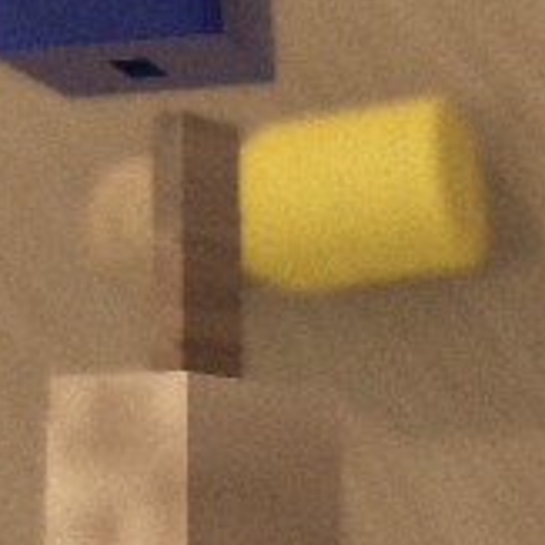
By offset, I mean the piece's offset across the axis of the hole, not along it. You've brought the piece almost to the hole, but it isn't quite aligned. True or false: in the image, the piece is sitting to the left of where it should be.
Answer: False
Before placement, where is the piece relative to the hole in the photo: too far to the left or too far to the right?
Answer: It's too far to the right.
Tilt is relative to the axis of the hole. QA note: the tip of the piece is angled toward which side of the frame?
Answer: Right
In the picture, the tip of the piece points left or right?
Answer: right
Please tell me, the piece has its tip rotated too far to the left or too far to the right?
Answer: Too far to the right.
